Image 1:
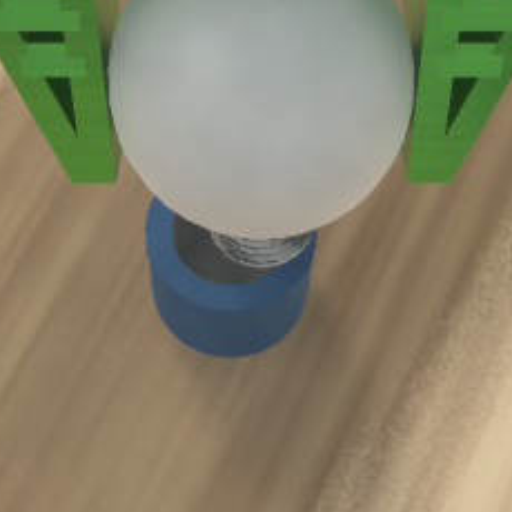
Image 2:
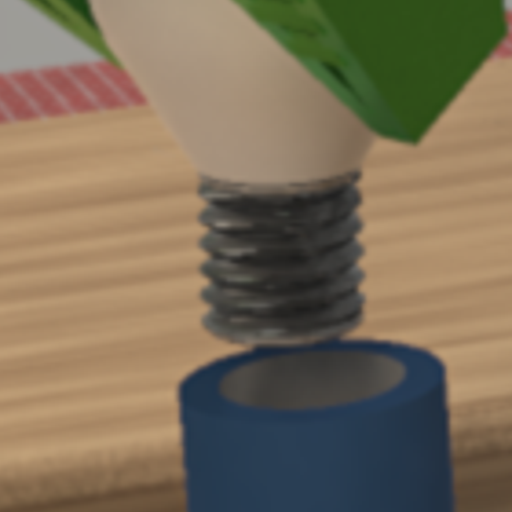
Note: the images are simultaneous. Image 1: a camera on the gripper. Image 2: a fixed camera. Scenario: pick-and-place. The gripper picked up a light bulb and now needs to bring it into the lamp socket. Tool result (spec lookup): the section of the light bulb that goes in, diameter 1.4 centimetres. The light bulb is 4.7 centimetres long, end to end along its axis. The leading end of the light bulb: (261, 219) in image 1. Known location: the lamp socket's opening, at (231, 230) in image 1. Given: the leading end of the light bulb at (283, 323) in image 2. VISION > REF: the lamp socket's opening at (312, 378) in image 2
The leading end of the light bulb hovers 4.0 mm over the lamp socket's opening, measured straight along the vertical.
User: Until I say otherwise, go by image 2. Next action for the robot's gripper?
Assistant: Tilt the light bulb's back end 2.5° to the left, pivoting on its bottom. Shift the light bulb 0.0020 m to the right and 0.0032 m toward the viewer. Then guide it straight in.
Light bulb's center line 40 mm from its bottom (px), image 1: (261, 39)
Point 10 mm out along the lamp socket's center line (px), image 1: (232, 194)
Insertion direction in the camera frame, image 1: [-0.04, 0.29, 0.96]
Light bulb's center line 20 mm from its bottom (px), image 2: (277, 92)
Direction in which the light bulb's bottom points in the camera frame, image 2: [0.00, 0.98, 0.20]
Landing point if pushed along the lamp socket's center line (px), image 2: (287, 369)
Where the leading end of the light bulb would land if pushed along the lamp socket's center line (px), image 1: (260, 233)
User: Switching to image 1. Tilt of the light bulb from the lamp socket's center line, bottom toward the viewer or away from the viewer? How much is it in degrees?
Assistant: Away, 1.7°
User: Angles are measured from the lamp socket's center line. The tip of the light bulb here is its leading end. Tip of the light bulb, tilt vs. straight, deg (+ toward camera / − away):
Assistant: -1.7°
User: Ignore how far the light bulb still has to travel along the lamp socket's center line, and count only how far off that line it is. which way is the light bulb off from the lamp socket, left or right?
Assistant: right
